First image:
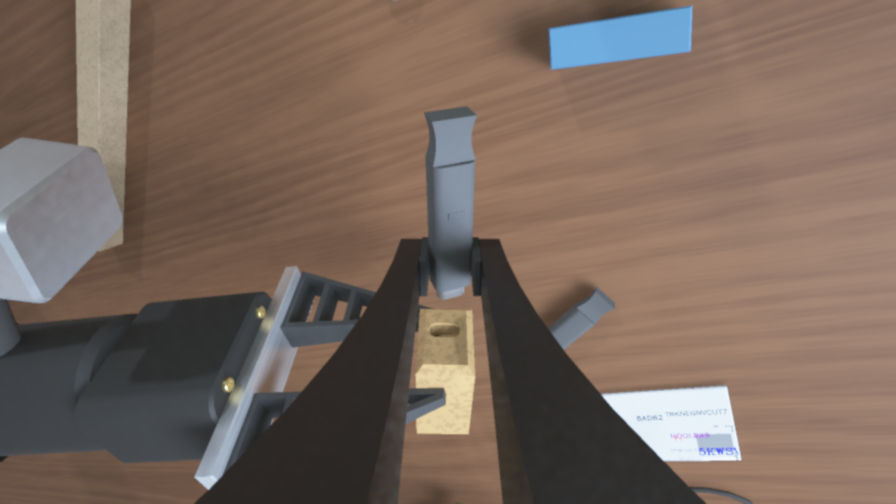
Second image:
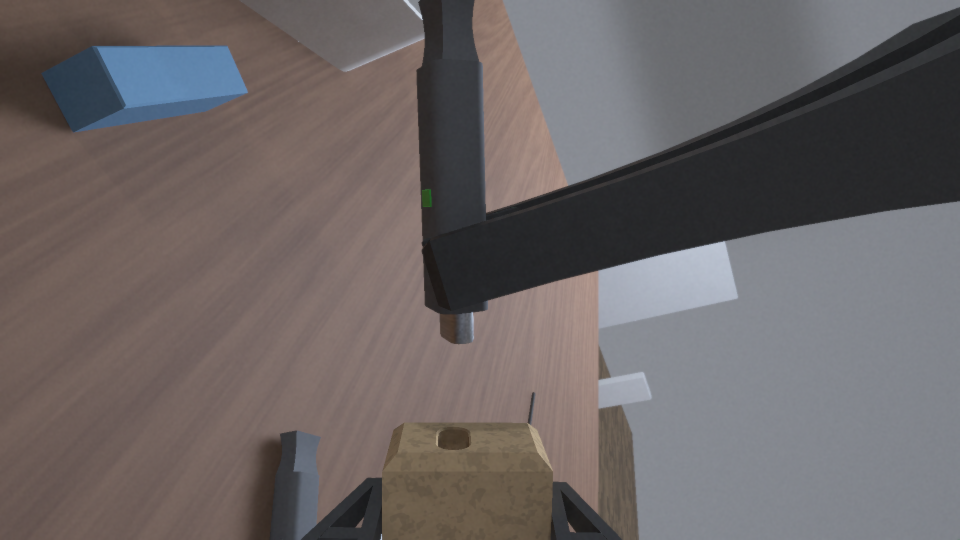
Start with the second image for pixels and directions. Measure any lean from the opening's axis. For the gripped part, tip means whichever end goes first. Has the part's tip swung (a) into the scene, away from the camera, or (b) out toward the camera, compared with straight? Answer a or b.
a
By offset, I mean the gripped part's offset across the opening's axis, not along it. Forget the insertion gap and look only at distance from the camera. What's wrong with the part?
Too far from the camera.
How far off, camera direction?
1.5 mm too far from the camera.
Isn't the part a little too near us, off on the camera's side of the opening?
No
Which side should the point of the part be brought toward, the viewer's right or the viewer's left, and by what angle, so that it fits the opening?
The viewer's left, 3°
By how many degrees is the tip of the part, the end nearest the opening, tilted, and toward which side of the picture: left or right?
3° to the right
